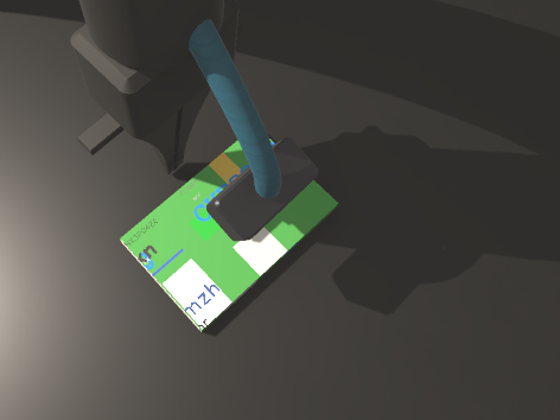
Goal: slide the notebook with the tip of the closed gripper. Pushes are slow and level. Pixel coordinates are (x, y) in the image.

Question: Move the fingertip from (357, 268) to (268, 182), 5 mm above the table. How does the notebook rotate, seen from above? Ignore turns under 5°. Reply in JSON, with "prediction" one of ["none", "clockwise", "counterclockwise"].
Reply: {"prediction": "counterclockwise"}
